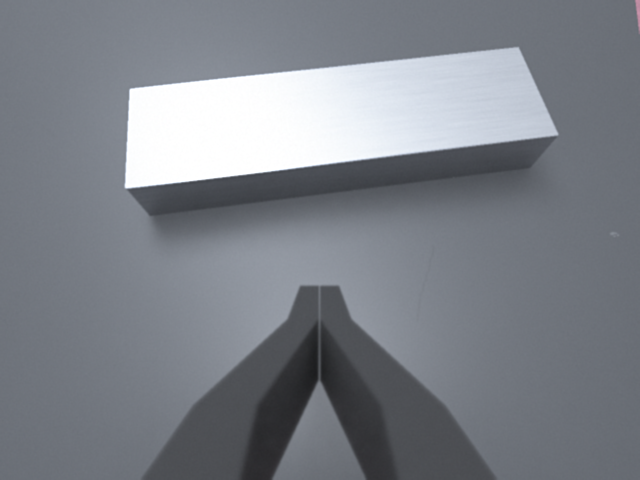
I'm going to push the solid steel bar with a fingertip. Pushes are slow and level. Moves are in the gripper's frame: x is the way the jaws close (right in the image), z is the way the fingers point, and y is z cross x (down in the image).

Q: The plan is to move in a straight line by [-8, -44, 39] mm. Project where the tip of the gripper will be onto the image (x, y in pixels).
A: [296, 136]

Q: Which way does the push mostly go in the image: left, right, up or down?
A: up

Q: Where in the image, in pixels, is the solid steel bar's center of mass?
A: [337, 130]

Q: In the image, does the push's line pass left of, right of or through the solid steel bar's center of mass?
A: Left of it

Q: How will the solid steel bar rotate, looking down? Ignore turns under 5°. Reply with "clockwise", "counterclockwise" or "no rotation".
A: clockwise

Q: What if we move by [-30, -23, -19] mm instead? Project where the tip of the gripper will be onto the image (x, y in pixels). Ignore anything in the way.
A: [179, 261]

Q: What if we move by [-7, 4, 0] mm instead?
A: [294, 325]

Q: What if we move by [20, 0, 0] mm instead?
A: [392, 313]

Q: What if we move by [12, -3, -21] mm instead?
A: [373, 348]

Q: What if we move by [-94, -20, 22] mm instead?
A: [16, 221]
